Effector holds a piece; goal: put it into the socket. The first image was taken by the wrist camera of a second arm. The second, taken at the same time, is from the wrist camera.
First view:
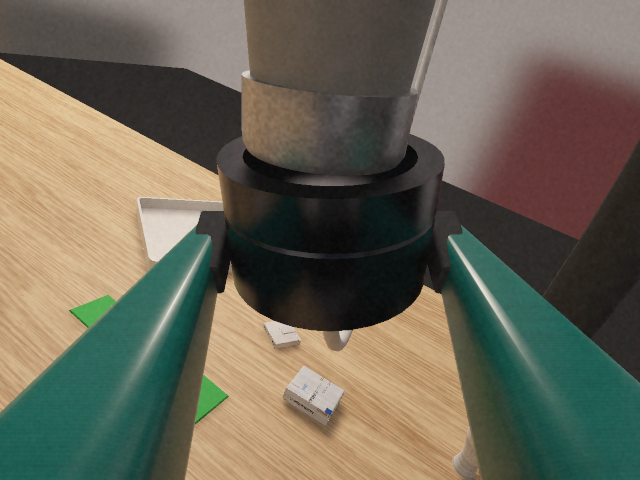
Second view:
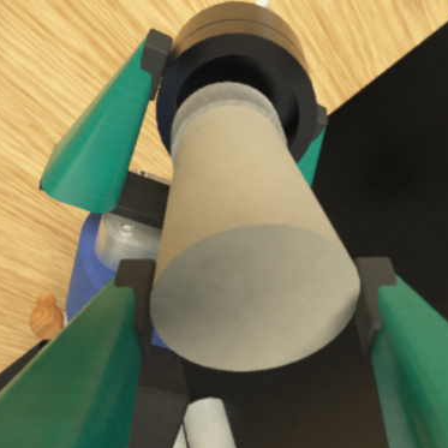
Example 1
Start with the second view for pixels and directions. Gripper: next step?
Tilt the piece's back end 6 degrees left, pivoting on its tip. Shift the piece 2.7 mm right and 3.3 mm toward the camera. Then push it straight in.
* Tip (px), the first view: (323, 149)
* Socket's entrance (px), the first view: (329, 151)
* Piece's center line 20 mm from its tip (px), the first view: (336, 22)
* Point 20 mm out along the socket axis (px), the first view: (331, 33)
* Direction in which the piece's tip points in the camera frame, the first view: [-0.09, 0.87, 0.49]
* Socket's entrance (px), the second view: (236, 121)
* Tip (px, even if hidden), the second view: (226, 135)
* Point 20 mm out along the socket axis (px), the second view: (236, 159)
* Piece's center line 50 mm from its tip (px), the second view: (247, 258)
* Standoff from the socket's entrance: 1.8 mm
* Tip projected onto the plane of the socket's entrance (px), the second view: (226, 132)
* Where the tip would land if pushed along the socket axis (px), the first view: (323, 159)
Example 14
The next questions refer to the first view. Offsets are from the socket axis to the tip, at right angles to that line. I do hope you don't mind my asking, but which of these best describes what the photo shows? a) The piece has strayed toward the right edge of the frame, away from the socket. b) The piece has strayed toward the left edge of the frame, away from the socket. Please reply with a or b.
b
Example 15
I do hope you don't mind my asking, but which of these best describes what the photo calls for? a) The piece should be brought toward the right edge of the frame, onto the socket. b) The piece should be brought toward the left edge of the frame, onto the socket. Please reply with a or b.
a
